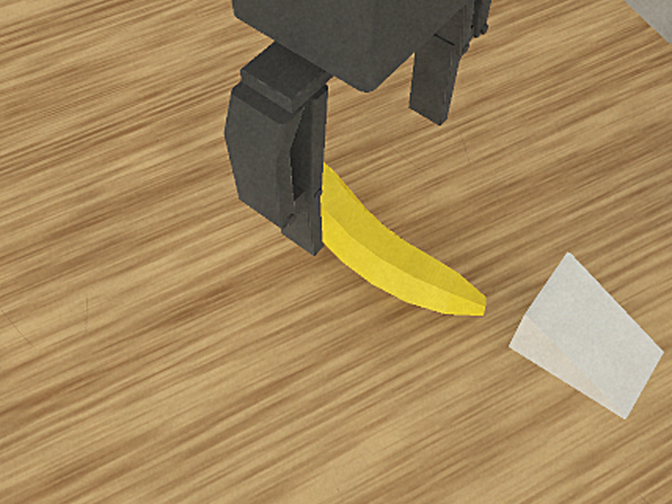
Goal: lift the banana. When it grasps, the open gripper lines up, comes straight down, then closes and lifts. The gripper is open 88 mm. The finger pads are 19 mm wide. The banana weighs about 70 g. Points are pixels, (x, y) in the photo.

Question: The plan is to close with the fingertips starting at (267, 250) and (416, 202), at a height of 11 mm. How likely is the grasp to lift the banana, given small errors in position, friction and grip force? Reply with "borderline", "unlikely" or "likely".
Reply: likely
